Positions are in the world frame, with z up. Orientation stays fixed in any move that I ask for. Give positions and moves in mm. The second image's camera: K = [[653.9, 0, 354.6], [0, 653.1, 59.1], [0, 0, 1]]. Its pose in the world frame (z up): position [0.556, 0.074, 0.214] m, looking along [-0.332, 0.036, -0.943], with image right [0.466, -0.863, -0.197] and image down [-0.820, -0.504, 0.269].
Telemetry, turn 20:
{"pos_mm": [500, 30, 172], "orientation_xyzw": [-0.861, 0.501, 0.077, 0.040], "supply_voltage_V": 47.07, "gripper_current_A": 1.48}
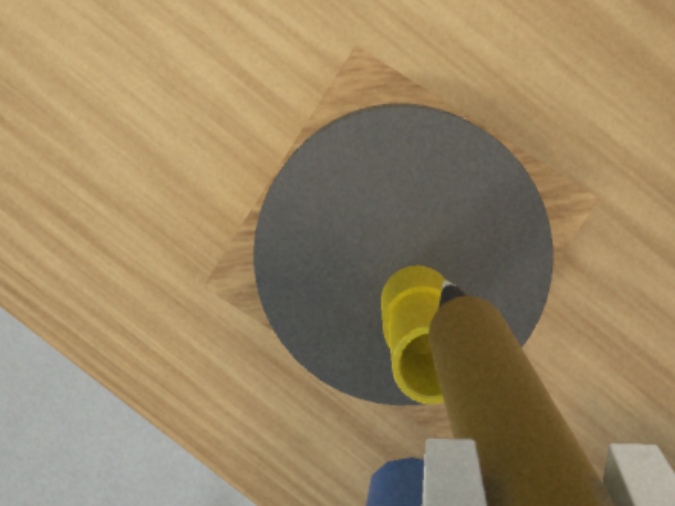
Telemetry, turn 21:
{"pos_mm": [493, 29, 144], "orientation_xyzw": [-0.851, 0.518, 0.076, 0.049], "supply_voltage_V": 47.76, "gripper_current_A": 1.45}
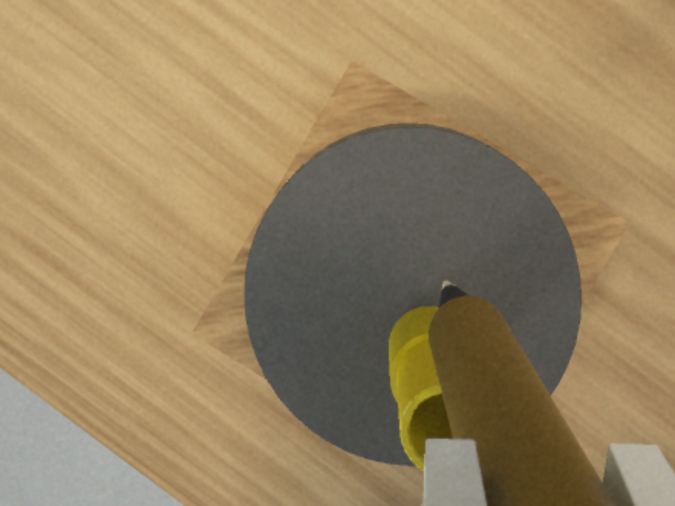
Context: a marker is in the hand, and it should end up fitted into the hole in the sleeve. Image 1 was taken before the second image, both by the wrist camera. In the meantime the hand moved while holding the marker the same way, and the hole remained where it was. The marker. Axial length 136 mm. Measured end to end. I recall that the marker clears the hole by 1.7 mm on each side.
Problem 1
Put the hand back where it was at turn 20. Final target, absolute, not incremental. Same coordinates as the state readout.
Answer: [500, 30, 172]
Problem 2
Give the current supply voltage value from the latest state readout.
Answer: 47.76 V
